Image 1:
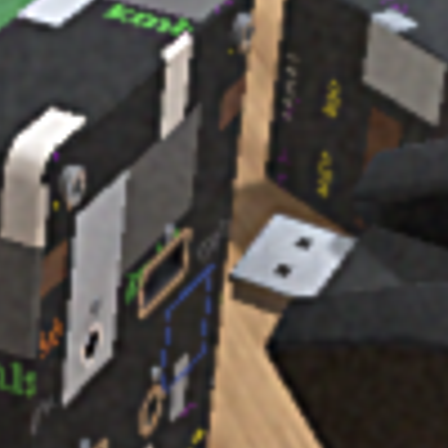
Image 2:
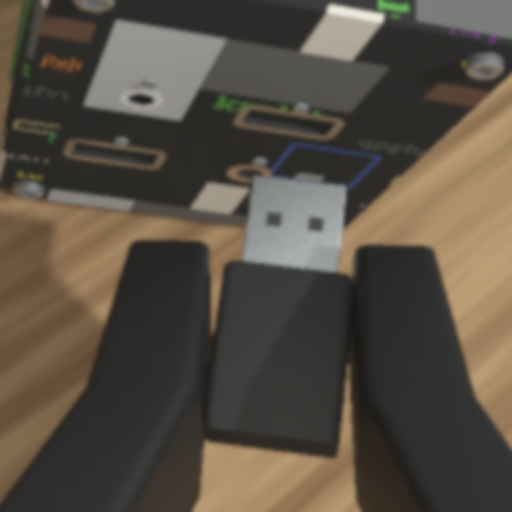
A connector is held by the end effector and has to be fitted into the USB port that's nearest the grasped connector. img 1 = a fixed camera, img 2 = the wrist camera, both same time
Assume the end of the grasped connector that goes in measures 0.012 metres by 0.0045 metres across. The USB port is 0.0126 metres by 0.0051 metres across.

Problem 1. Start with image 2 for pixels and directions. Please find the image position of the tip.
(299, 186)
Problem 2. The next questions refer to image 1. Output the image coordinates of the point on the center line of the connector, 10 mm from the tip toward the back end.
(325, 281)
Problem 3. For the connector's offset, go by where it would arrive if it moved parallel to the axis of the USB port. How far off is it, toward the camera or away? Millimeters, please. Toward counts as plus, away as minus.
+3 mm
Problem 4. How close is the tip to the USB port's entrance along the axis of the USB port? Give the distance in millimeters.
11 mm
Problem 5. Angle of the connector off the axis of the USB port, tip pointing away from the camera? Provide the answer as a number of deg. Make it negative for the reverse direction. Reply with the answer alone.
5
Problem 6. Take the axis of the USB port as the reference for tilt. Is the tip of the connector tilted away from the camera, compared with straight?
Yes
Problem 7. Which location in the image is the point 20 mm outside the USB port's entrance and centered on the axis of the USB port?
(312, 315)
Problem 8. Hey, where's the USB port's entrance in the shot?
(163, 272)
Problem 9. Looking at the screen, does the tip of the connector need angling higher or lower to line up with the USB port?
Lower
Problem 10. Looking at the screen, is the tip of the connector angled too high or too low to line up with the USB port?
Too high
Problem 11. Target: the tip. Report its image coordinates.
(252, 256)
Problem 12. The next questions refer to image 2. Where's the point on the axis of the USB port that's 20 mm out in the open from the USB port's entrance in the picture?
(285, 264)
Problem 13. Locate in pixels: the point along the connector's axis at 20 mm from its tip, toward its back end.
(281, 342)
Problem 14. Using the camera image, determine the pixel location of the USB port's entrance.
(288, 122)
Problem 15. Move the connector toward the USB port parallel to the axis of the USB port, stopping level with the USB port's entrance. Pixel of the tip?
(300, 105)
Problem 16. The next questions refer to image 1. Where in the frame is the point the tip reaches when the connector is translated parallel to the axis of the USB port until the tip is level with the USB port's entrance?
(167, 232)
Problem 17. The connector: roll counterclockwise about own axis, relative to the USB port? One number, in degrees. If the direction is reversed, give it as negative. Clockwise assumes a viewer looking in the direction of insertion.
17
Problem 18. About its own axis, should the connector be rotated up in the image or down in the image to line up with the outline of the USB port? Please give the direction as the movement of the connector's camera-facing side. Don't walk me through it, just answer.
Up
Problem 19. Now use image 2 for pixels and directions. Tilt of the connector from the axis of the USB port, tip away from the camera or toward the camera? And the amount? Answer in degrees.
1 degree away
